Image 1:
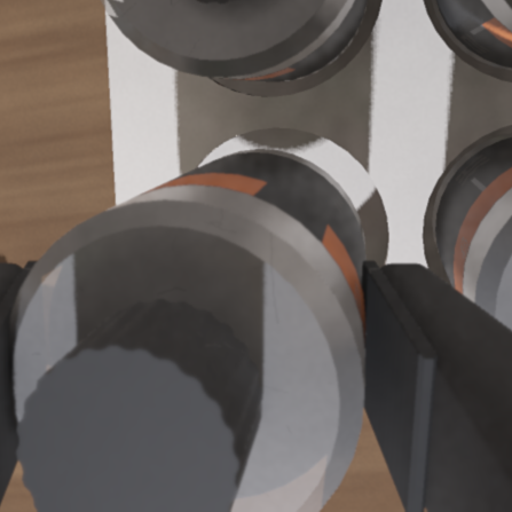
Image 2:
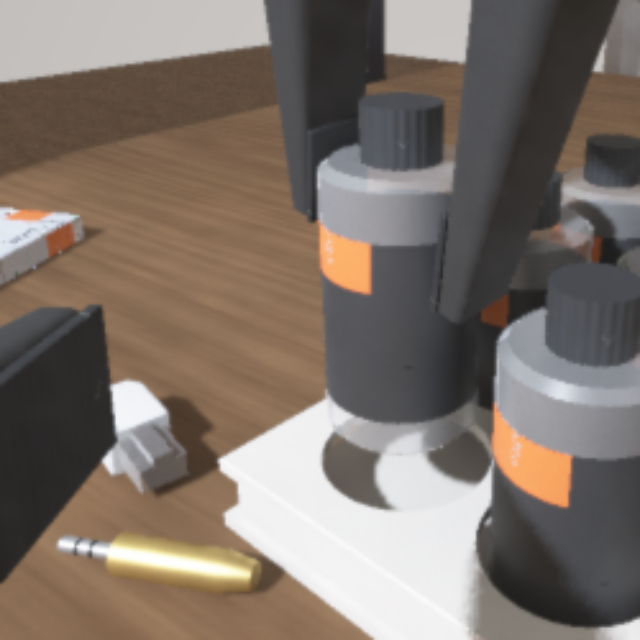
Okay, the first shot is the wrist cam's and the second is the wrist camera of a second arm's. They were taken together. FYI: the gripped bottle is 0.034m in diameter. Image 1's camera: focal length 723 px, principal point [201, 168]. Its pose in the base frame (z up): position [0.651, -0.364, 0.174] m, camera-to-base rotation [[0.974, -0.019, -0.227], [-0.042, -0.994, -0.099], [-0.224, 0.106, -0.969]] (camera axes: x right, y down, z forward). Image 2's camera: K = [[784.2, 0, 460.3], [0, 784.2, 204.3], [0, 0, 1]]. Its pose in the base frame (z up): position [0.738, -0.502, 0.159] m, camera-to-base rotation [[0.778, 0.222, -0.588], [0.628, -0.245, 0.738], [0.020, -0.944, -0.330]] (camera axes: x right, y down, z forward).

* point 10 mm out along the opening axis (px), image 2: [407, 415]
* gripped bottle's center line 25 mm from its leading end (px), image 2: [402, 315]
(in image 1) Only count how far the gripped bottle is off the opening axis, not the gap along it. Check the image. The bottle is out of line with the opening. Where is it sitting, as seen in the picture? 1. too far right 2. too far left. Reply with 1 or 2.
2
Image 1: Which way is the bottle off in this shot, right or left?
It's off to the left.
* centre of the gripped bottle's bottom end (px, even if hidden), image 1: [263, 247]
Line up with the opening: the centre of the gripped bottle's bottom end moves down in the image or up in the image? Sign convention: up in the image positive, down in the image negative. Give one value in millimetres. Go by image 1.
0
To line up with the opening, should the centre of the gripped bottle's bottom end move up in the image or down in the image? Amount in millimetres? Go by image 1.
0 mm
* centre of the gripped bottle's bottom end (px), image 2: [403, 413]
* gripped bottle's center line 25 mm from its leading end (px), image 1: [237, 286]
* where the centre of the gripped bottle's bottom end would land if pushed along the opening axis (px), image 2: [403, 449]
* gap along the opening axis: 10 mm
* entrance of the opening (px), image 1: [277, 235]
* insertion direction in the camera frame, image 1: [0.22, -0.11, 0.97]
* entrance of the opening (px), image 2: [407, 452]
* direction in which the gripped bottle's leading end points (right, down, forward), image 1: [0.22, -0.11, 0.97]
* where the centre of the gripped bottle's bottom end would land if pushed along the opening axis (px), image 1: [271, 236]
